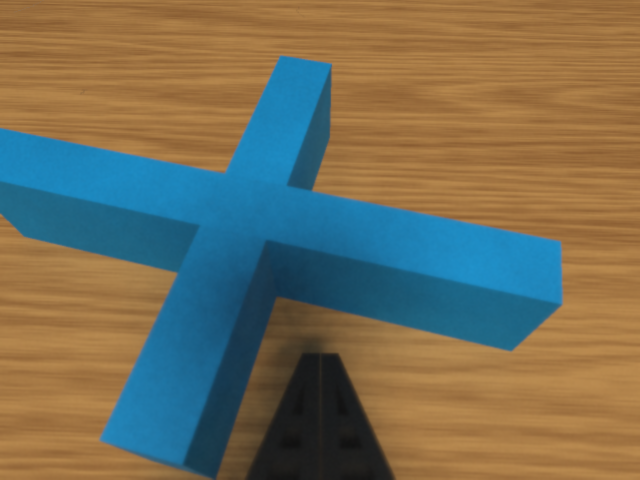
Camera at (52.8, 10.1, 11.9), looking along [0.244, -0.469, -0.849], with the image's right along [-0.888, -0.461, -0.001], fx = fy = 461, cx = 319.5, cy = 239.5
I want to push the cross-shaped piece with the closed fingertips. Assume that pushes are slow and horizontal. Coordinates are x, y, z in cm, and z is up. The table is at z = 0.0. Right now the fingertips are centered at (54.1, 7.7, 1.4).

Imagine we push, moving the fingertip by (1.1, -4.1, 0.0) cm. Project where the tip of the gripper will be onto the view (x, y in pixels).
(354, 228)

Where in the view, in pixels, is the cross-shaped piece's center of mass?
(252, 238)

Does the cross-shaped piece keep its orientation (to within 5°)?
No
